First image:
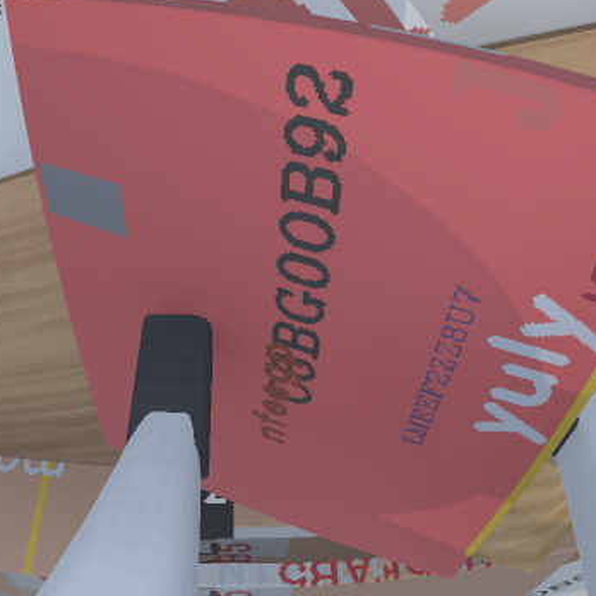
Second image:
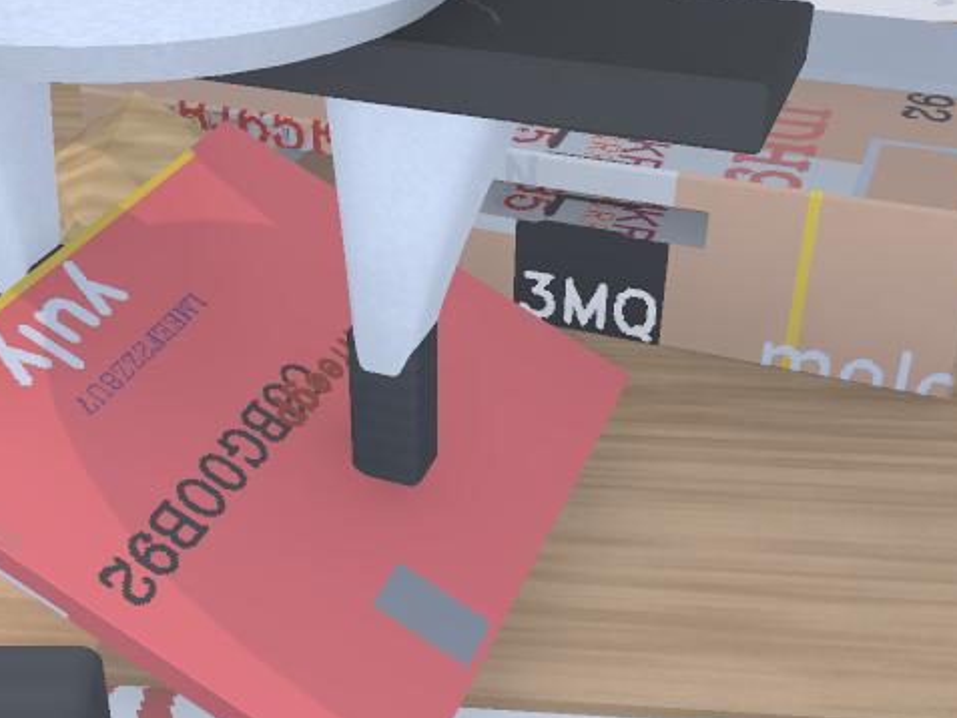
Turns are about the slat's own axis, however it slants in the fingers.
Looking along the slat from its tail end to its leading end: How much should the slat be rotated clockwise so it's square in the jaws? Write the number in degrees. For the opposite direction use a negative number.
-26

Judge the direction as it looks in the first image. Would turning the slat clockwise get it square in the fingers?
No

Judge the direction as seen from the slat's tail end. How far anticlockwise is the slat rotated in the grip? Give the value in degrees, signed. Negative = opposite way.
-26

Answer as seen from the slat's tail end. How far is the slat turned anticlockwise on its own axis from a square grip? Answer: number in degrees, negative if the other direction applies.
-26

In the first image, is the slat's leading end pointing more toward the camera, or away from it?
Away
